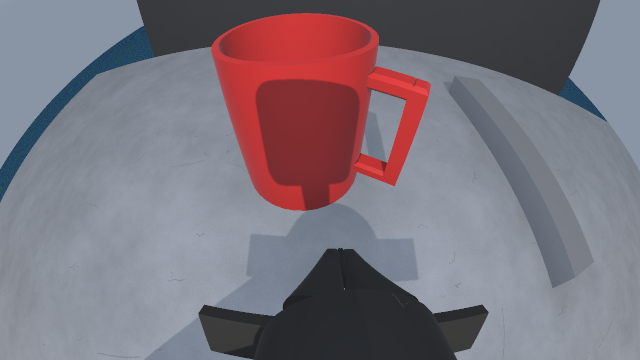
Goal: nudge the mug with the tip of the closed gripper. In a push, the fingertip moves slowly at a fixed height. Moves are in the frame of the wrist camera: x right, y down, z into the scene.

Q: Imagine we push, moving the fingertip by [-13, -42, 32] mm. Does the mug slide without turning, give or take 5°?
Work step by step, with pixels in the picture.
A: The push goes from [340, 253] to [317, 177].
In the picture, it goes mostly up.
The center of mass is at [308, 121]. Projected to the push's height, it's at [309, 157].
The push's line passes through the center of mass.
Pushing up, through the center of mass, slides it with almost no turn.
Answer: Yes
